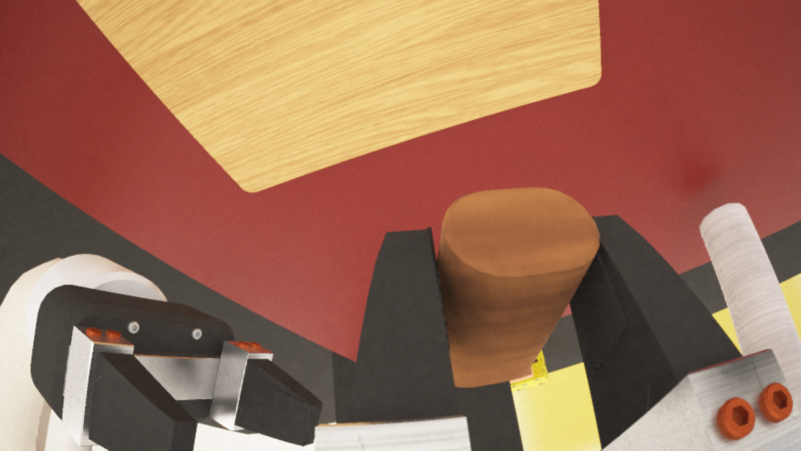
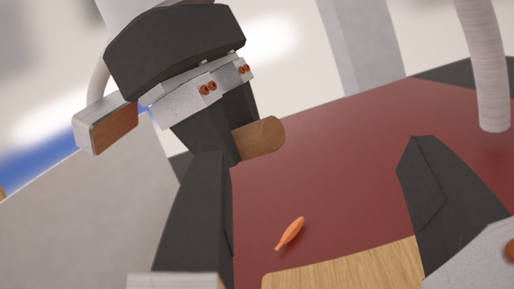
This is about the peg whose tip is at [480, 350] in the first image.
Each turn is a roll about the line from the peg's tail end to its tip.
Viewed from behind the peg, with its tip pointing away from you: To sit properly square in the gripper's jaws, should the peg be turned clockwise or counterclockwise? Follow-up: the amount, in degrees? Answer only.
Clockwise, 5°

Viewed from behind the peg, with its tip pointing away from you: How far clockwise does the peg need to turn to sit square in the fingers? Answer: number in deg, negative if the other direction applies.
5

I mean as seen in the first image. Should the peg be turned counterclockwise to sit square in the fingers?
No
